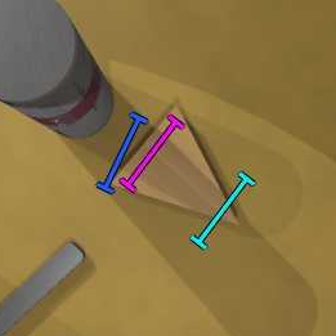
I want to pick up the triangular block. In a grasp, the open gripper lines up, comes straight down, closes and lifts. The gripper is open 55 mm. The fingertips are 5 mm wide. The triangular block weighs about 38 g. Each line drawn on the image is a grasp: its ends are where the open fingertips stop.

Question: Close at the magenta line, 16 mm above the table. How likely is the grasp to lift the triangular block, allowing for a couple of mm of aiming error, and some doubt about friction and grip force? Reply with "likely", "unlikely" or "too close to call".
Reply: unlikely
